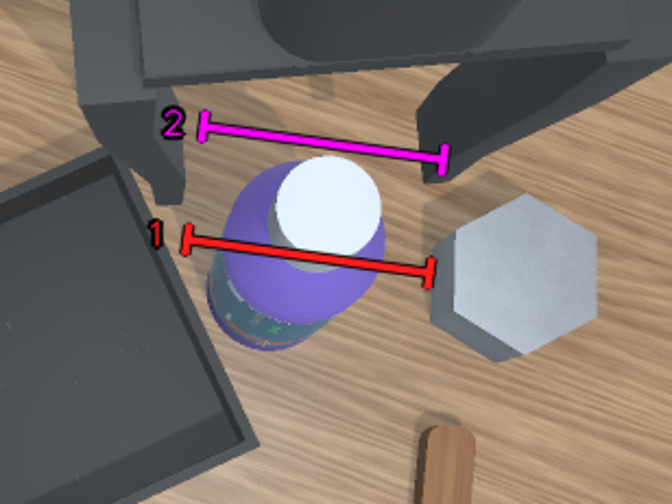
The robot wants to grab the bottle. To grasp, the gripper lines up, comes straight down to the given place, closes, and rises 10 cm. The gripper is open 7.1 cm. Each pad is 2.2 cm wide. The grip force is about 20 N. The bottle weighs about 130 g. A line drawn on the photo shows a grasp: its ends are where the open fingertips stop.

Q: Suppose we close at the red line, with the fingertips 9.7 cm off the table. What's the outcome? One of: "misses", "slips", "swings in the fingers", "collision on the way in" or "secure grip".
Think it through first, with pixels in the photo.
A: Open fingertips: (187, 239) and (429, 273)
Way in: clear.
The fingers overlap it by 2.4 cm from their tips.
Width at the pads: 3.3 cm
Once gripped, the pads press on it about 30° from head-on.
Weight: about 130 g
Center of mass: (289, 261), 0.6 cm horizontally from the middle of where it's gripped
The pads can hold that.
Answer: secure grip
